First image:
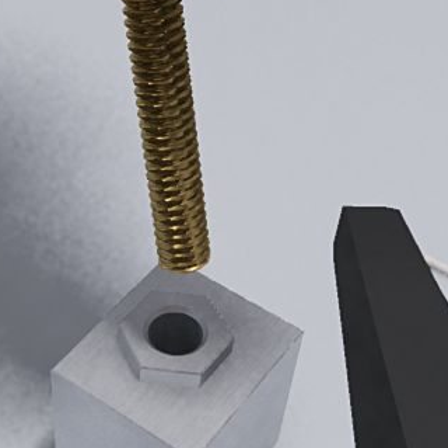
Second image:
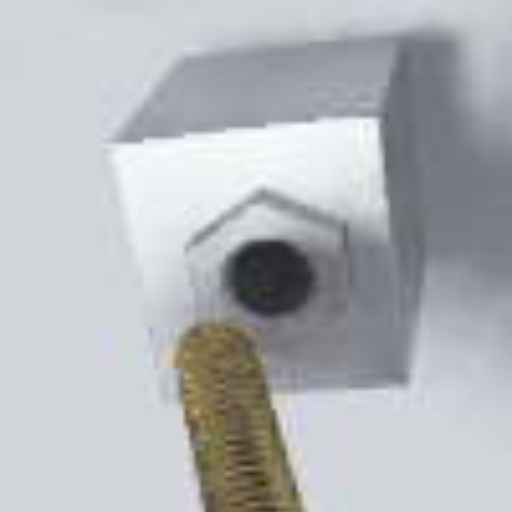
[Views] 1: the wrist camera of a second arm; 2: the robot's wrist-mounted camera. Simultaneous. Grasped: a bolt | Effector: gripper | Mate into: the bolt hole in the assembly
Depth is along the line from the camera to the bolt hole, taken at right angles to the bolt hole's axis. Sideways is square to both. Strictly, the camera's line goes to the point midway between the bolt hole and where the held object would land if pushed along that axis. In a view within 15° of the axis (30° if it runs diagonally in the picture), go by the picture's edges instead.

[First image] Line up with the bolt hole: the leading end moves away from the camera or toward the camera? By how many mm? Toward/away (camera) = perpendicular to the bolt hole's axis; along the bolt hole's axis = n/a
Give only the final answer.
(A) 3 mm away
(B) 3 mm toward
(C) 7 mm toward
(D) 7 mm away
A
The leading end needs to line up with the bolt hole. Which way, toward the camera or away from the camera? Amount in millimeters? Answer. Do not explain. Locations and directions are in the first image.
away, 3 mm
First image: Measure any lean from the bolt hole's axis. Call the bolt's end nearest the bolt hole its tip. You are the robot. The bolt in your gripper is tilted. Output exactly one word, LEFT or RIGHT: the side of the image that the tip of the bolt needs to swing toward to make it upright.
LEFT
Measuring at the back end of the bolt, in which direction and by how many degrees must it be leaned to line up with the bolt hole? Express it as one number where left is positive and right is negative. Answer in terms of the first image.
-11°
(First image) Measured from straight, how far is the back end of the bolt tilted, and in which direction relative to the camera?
15°, away from the camera
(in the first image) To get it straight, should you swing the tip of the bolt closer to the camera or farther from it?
farther
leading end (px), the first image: [184, 260]
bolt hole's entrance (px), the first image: [175, 330]
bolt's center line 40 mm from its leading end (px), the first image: [158, 53]
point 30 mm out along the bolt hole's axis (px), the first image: [184, 227]
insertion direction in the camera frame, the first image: [-0.01, 0.64, 0.77]
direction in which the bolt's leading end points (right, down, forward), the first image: [0.15, 0.81, 0.56]
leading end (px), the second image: [214, 352]
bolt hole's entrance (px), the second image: [269, 282]
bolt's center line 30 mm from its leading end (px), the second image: [252, 507]
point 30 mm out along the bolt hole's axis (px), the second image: [229, 390]
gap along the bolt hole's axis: 25 mm
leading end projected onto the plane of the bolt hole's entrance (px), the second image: [249, 267]
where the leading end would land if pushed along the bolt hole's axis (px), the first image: [177, 343]
